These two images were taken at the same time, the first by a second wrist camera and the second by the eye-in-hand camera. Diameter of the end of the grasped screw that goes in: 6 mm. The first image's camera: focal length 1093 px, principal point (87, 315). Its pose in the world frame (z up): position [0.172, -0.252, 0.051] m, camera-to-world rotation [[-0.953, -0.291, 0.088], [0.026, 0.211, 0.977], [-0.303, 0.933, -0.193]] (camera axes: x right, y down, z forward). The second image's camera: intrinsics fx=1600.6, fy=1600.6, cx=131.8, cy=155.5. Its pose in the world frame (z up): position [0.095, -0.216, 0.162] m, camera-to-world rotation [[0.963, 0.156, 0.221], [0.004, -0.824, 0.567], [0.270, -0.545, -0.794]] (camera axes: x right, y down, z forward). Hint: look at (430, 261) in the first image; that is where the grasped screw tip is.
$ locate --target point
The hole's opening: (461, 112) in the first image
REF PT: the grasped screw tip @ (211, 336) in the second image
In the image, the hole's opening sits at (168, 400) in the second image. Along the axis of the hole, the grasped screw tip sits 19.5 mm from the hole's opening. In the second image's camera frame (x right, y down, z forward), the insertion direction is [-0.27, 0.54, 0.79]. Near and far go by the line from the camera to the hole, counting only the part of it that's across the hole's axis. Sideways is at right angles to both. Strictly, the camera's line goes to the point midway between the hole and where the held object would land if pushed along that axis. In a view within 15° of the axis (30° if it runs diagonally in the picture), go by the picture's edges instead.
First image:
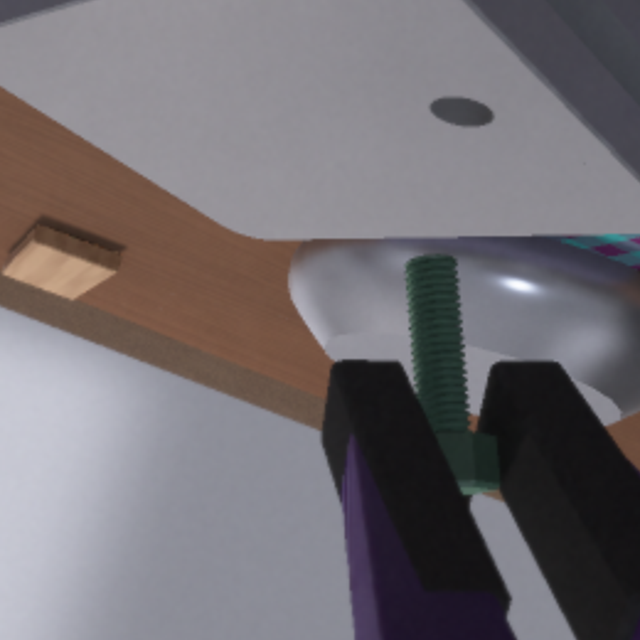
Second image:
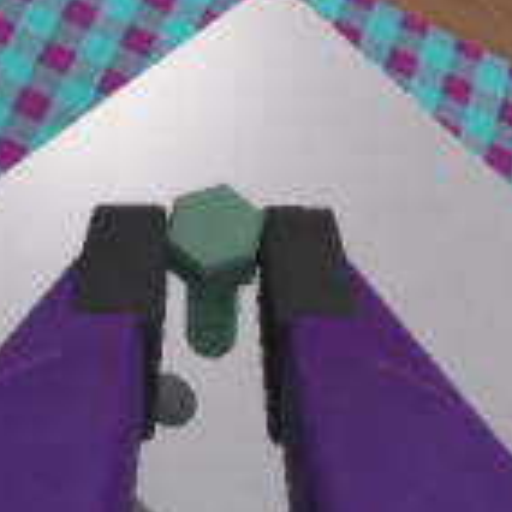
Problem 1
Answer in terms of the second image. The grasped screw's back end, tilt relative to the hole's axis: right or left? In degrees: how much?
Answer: 13° left

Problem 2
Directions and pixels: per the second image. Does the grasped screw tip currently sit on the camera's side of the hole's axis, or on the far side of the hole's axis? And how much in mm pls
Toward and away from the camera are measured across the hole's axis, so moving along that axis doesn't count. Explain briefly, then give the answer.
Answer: The second image: leading end at (211, 336), hole at (168, 400)
The first image: leading end at (430, 261), hole at (461, 112)
Let g be the gap along the axis, d the offset away from the second image's camera, and s the offset to the right in the second image
s ≈ 0.0 mm
In the second image it looks 8.8 mm out along the axis: 0.51 g + 0.86 d = 8.8
In the first image it looks 17.1 mm out along the axis: 0.9 g + 0.33 d - 0.29 s = 17.1
Solving: g = 19.5 mm, d = -1.3 mm
=> 1.3 mm to the camera's side

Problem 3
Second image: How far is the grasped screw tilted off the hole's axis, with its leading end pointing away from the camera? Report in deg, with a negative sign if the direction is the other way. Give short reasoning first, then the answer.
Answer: Leading end at (211, 336)
20 mm back along its center line: (213, 254)
If it were straight, that would be at (270, 249)
The difference has a component of 31.4 px towards the camera
At about 7.74 px/mm, that's 31.4 / 7.74 = 4.1 mm
Its back end leans asin(4.1 / 20) = 12° that way, so its leading end points away from the camera
=> 12
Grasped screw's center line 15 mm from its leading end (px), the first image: (441, 389)
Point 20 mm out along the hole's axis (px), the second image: (218, 326)
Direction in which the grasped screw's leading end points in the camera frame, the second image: [0.03, 0.52, 0.85]
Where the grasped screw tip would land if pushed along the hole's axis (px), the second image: (162, 407)
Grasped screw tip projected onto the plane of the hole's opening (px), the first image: (470, 109)
